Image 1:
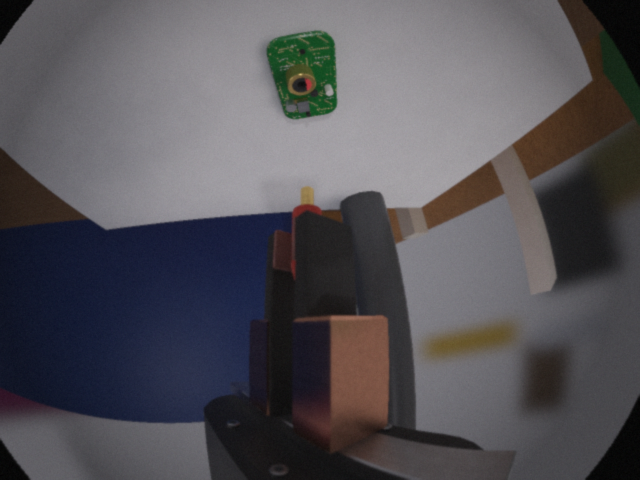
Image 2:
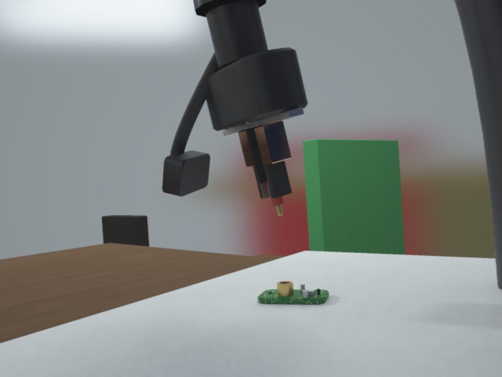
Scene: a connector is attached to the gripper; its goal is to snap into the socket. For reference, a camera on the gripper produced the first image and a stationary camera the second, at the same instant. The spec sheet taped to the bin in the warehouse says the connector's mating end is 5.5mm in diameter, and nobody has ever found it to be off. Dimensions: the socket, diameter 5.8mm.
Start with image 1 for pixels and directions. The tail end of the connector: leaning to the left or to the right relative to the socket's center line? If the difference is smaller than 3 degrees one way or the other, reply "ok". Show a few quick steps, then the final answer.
Tip at (307, 188)
10 mm back along its center line: (307, 209)
If it were straight, that would be at (310, 210)
The difference has a component of 3.3 px to the left
At about 2.5 px/mm, that's 3.3 / 2.5 = 1.3 mm
Its tail end leans asin(1.3 / 10) = 7° that way, so its tip points to the right
Final answer: left
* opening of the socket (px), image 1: (301, 85)
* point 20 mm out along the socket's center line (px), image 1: (306, 106)
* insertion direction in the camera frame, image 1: [-0.15, -0.96, 0.25]
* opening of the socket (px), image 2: (284, 282)
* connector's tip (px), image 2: (280, 215)
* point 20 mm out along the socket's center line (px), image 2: (283, 262)
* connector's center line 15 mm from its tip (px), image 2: (276, 200)
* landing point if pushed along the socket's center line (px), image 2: (284, 284)
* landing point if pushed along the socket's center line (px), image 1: (289, 89)

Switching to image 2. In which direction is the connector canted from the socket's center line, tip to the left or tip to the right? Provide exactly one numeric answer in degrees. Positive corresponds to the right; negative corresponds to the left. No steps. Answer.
+10

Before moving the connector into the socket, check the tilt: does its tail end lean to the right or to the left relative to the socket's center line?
left
